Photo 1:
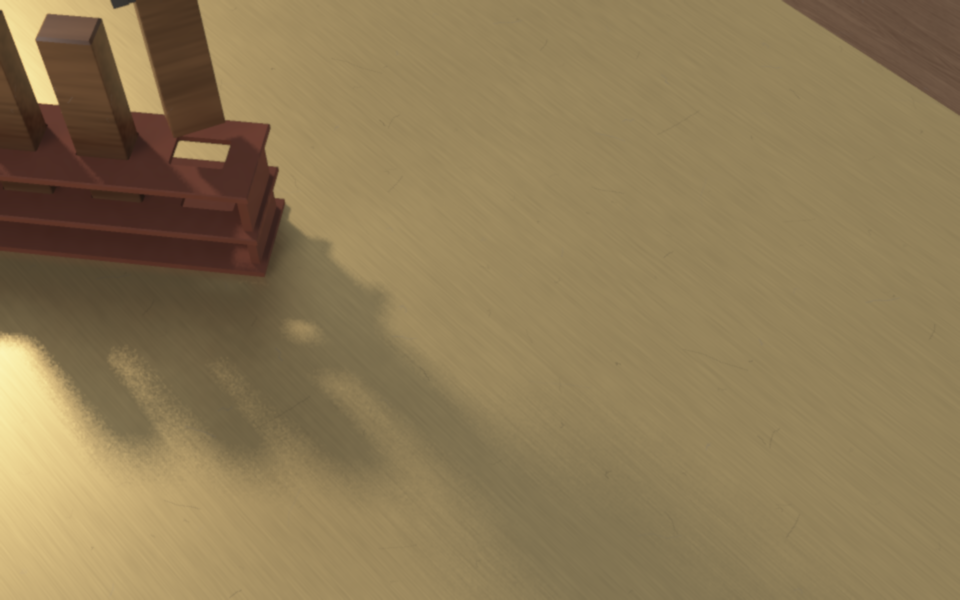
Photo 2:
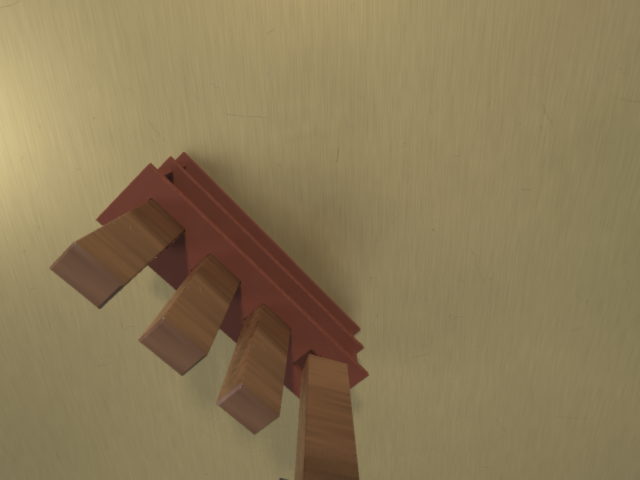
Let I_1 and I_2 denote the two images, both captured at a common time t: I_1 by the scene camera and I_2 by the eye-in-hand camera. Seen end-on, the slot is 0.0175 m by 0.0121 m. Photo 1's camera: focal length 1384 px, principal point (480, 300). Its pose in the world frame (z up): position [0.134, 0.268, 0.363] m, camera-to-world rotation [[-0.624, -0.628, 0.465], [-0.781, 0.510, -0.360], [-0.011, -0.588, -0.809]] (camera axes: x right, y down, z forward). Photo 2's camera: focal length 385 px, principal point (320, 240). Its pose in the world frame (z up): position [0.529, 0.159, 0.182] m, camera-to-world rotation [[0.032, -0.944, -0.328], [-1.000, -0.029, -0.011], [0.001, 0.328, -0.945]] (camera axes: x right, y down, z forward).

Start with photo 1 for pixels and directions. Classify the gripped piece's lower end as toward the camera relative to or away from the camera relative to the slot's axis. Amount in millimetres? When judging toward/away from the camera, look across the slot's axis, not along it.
Away, 6.7 mm

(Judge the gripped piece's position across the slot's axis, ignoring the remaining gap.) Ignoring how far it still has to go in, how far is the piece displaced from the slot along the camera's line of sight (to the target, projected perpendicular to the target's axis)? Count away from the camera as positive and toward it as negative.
+6.7 mm

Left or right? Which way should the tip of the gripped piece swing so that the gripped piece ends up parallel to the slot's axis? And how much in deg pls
0.0°

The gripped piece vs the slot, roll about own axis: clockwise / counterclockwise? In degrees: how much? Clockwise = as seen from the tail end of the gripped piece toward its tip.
Counterclockwise, 30.5°

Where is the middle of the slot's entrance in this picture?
(199, 152)

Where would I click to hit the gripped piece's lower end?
(195, 120)

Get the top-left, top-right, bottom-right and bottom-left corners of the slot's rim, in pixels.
(177, 135), (231, 140), (222, 169), (167, 164)

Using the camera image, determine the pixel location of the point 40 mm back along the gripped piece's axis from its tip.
(170, 24)

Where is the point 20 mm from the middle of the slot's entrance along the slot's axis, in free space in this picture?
(188, 107)

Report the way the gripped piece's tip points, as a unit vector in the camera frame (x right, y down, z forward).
[0.01, 0.59, 0.81]

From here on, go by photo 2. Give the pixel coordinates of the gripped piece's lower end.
(324, 368)

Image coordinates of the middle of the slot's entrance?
(315, 368)

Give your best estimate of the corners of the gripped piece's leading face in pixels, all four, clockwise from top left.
(310, 354), (345, 363), (337, 382), (303, 373)

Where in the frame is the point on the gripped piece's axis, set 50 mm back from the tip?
(326, 477)

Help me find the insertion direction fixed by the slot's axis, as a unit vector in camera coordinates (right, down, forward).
[0.00, -0.33, 0.94]

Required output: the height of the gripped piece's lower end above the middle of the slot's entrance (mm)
7.5 mm

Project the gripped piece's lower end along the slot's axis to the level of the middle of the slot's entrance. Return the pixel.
(324, 357)

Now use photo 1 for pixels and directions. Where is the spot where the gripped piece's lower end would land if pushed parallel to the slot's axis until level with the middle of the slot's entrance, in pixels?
(199, 136)
